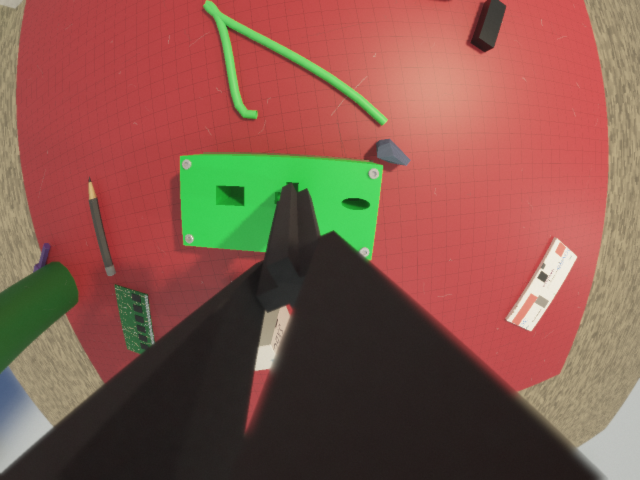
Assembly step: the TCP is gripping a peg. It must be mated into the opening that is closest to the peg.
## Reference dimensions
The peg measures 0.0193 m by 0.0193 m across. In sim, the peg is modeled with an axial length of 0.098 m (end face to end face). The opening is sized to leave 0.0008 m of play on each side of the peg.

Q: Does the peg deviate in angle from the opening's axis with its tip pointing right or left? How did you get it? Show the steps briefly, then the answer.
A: Tip at (294, 199)
50 mm back along its center line: (294, 228)
If it were straight, that would be at (282, 220)
The difference has a component of 11.5 px right
At about 2.41 px/mm, that's 11.5 / 2.41 = 4.8 mm
Its back end leans asin(4.8 / 50) = 6° that way, so its tip points left
So: left

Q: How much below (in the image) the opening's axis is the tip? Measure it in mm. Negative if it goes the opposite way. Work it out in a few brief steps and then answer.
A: Tip at (294, 199), opening at (291, 199)
Gap along the axis ≈ 9.0 mm
Pushed straight in, it lands at (295, 196)
Its miss has a component of 2.4 px toward the top of the picture
Scale that way ≈ 1.61 px/mm
Offset = 2.4 / 1.61 = 1.5 mm
So: -1.5

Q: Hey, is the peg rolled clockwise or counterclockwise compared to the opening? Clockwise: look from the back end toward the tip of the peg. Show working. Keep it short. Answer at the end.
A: Across its tip, its midline runs from (279, 206) to (309, 192)
Matched to the opening, that would run from (277, 198) to (310, 200)
So it's rolled about 28° counterclockwise
So: counterclockwise

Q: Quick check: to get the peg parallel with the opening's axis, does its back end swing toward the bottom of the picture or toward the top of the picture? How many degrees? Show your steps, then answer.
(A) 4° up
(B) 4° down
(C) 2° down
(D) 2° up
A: Tip at (294, 199)
50 mm back along its center line: (294, 228)
If it were straight, that would be at (282, 220)
The difference has a component of 7.9 px toward the bottom of the picture
At about 2.35 px/mm, that's 7.9 / 2.35 = 3.4 mm
Its back end leans asin(3.4 / 50) = 4° that way, so its tip points toward the top of the picture
So: A

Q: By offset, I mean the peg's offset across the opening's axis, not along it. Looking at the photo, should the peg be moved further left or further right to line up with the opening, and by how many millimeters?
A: Further left, 2.5 mm

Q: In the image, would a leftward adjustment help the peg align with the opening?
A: Yes
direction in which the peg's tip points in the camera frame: [-0.09, -0.38, 0.92]
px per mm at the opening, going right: 1.6
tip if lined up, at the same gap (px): (289, 201)
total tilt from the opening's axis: 7°
